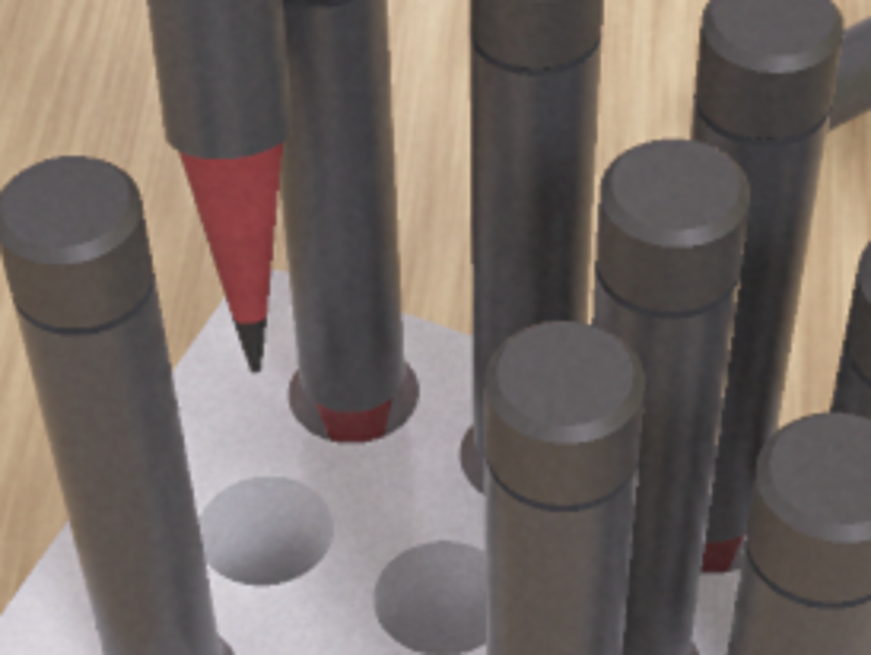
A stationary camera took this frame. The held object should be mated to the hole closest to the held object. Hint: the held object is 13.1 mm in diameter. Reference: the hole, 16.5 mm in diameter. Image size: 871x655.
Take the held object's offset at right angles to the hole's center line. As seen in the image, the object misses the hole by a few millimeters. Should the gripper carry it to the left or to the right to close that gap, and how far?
To the left, 1.4 mm
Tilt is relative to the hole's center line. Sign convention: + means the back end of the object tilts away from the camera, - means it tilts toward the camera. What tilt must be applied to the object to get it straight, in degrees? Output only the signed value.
-16
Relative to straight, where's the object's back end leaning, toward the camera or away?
It's leaning away from the camera.
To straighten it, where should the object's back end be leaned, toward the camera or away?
It should be leaned toward the camera.
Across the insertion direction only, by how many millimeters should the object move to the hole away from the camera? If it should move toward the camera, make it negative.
+0.9 mm
